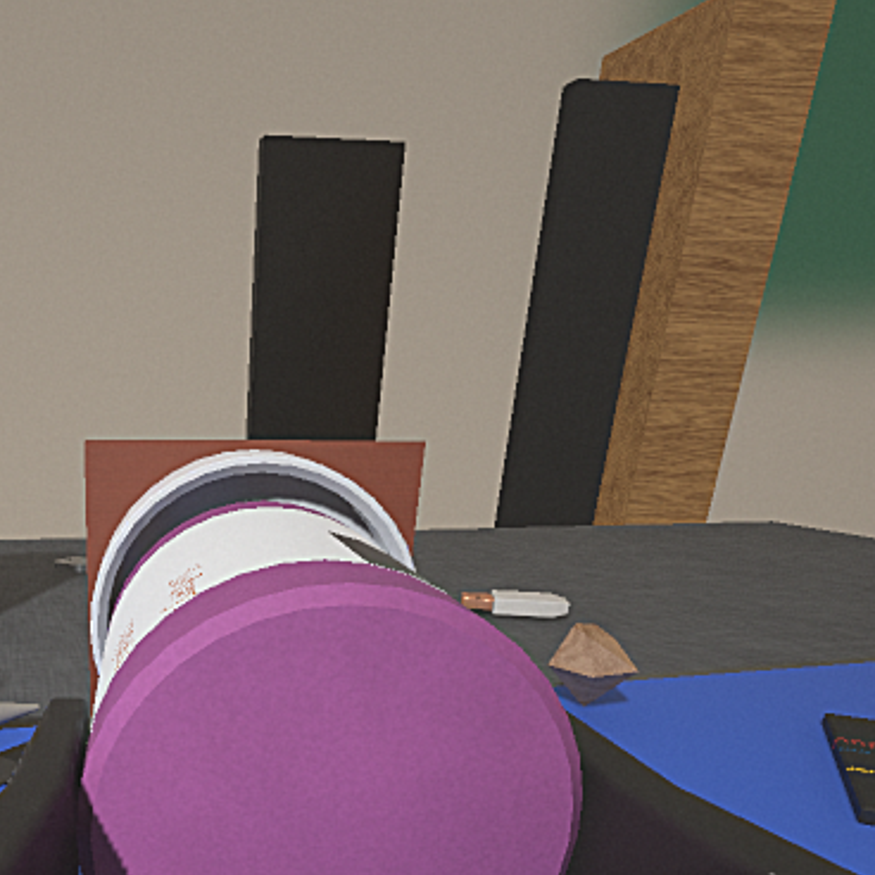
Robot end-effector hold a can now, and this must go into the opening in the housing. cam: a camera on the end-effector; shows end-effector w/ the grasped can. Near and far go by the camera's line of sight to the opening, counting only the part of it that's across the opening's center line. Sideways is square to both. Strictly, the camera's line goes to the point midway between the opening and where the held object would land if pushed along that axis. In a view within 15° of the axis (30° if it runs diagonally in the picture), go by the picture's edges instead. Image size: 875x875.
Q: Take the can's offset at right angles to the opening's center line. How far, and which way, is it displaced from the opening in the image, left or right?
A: 2.0 mm left
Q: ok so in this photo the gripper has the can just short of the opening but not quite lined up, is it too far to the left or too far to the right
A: too far to the left
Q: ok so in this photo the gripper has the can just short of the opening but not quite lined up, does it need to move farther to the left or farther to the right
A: farther to the right
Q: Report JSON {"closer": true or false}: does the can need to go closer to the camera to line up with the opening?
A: {"closer": true}
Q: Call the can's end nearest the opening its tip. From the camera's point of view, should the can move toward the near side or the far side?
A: Toward the near side.
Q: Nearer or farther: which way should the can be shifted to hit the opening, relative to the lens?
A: Nearer
